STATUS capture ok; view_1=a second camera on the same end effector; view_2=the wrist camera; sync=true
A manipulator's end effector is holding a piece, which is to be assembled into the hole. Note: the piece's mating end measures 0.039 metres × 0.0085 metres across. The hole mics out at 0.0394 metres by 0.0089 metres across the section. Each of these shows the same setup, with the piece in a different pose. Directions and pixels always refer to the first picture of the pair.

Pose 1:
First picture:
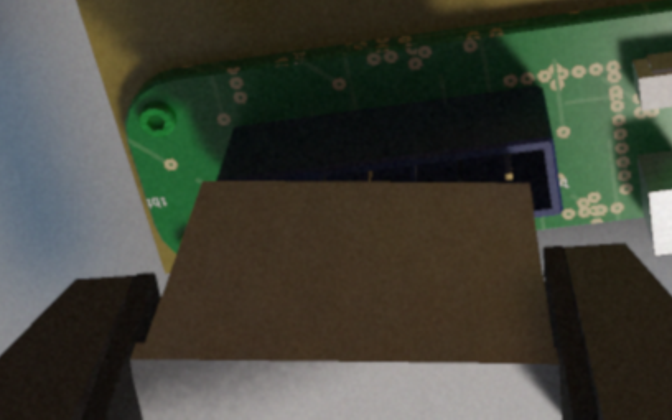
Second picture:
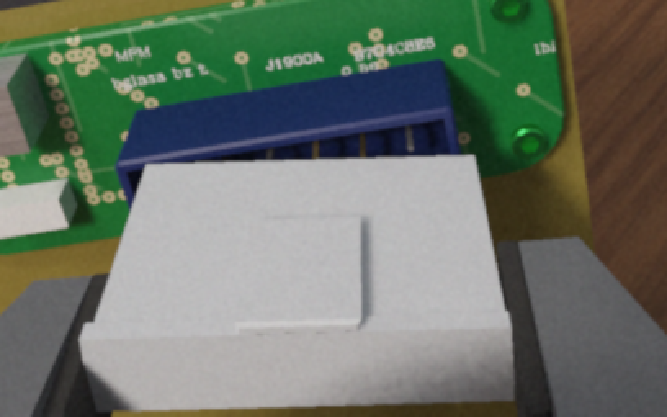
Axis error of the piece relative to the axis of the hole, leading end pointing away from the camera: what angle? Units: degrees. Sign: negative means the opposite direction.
0
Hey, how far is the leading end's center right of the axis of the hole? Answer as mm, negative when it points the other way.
-2.7

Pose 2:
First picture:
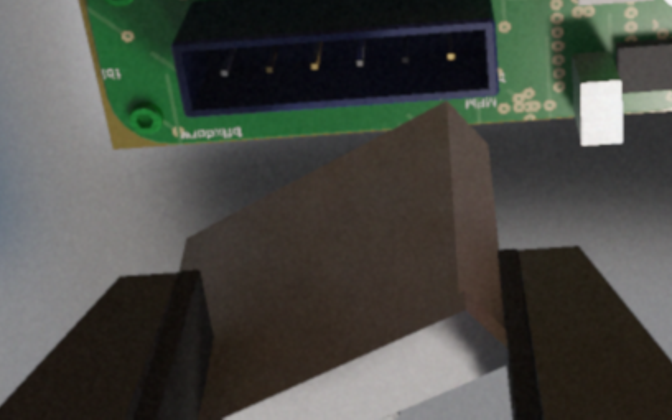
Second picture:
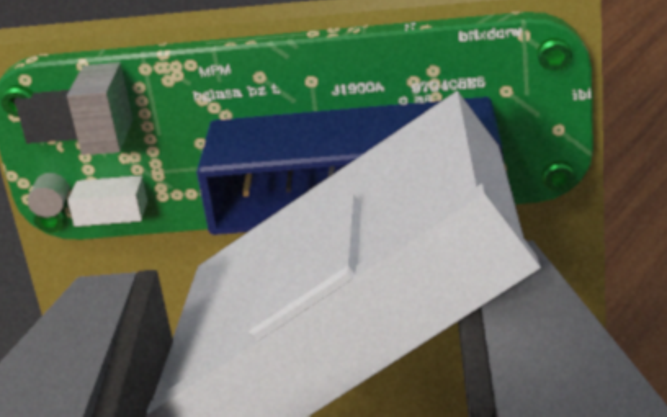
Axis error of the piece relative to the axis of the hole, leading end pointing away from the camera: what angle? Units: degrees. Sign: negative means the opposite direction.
-11
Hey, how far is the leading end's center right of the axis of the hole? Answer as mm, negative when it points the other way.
1.5
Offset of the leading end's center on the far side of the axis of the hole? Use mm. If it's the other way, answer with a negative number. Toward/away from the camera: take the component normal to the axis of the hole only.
8.3

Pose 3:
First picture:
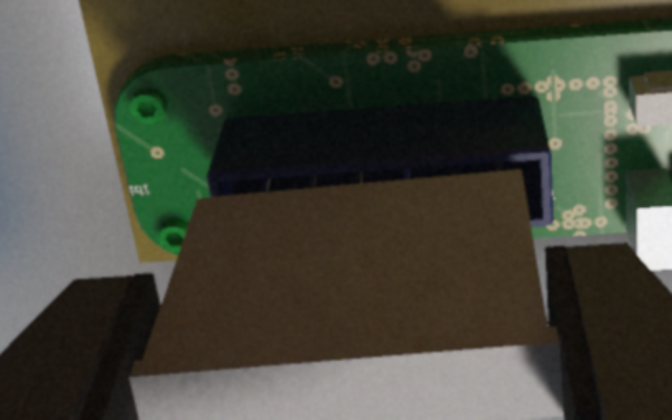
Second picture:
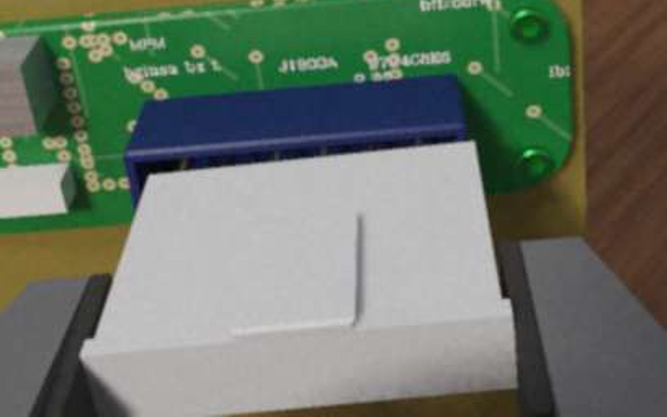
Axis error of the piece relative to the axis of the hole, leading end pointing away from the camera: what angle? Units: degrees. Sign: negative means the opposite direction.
1
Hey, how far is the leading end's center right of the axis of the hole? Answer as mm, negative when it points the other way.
-2.2
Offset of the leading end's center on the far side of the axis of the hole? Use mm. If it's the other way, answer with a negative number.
0.4

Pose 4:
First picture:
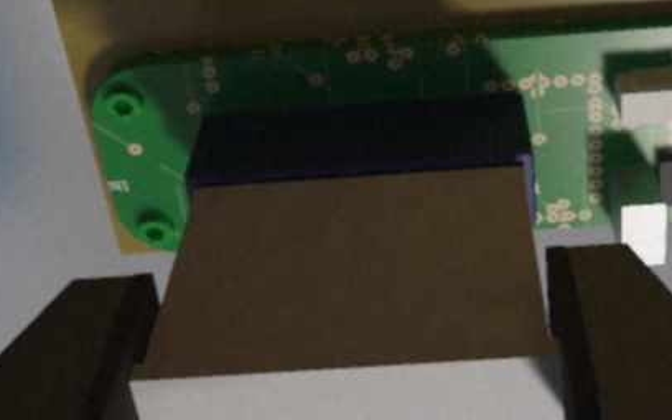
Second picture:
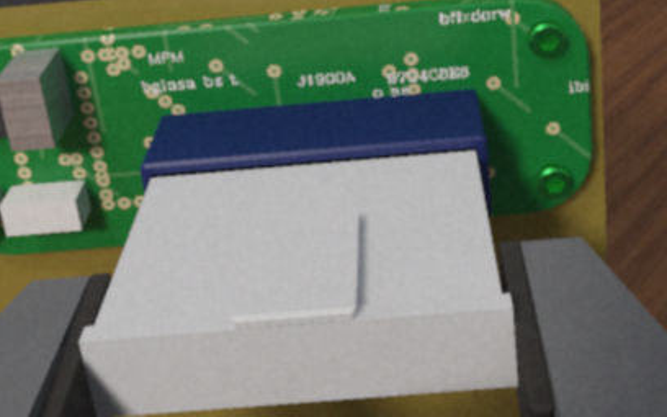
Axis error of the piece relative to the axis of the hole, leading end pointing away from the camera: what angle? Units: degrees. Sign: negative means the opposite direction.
0
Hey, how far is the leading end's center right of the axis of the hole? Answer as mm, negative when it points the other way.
0.0
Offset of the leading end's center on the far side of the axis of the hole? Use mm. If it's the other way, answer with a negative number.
0.0

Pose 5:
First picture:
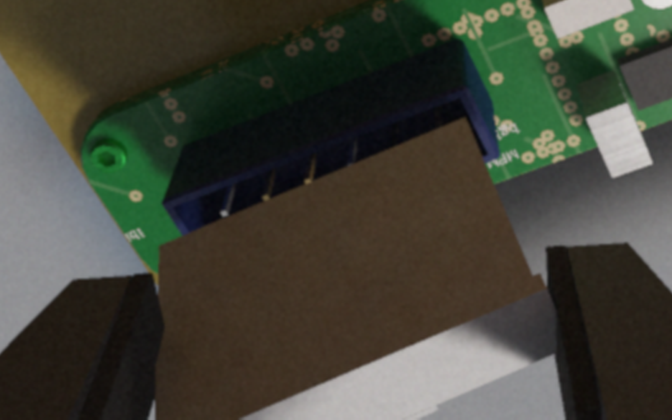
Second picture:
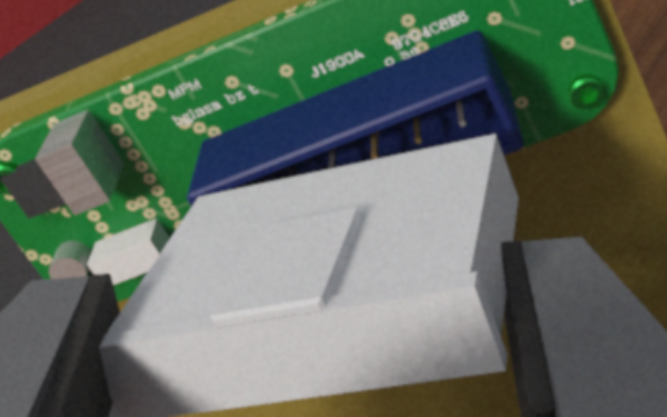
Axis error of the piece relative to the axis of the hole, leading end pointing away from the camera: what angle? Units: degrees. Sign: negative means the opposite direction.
-3
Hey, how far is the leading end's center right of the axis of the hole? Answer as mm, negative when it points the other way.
0.0
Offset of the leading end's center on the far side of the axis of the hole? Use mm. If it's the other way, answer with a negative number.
0.0
